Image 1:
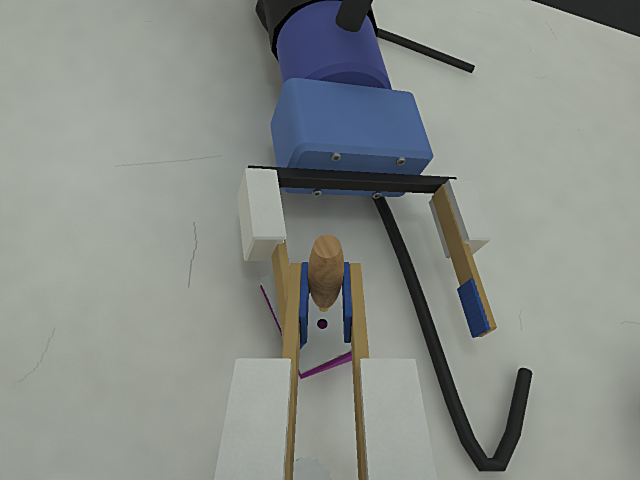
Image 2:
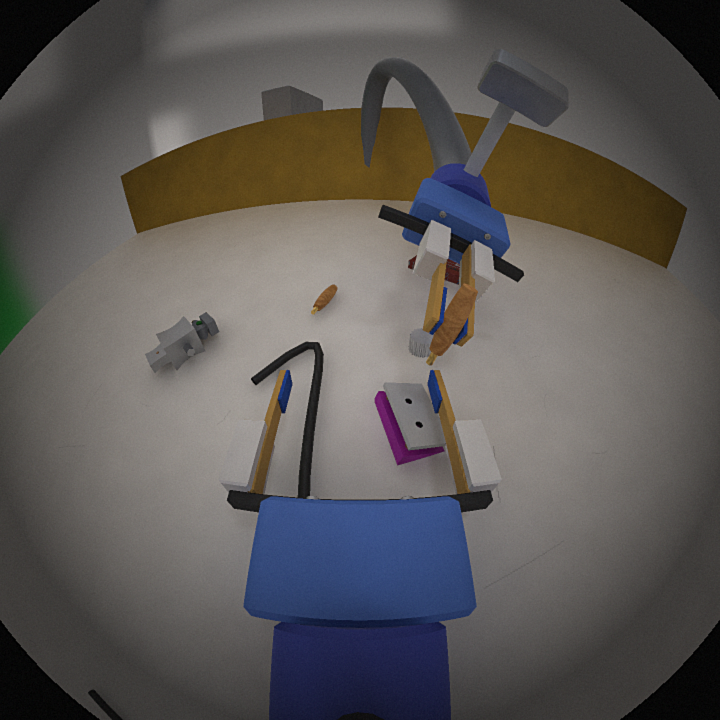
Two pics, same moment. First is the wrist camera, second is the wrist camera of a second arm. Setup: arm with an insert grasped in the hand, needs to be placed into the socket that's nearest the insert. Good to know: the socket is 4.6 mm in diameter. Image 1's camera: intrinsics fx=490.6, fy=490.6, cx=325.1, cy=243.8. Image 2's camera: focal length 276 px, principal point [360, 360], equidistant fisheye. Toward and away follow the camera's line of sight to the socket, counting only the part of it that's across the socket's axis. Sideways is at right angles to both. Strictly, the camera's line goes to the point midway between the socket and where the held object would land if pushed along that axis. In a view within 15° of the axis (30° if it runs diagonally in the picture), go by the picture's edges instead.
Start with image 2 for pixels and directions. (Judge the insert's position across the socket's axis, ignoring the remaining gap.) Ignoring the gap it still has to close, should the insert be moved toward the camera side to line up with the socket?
Yes
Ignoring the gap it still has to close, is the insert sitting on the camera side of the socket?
No
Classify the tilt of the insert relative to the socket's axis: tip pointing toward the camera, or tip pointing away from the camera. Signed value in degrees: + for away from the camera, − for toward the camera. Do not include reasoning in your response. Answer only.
1
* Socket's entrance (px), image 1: [322, 323]
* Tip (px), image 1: [323, 307]
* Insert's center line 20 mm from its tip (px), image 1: [325, 285]
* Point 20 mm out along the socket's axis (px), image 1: [322, 307]
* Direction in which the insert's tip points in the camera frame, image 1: [-0.03, 0.48, 0.87]
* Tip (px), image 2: [429, 363]
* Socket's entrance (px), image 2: [408, 401]
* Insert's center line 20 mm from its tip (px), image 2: [445, 334]
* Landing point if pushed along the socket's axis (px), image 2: [407, 397]
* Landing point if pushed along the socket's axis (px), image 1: [323, 330]
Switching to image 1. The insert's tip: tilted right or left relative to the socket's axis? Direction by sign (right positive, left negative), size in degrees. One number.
-1
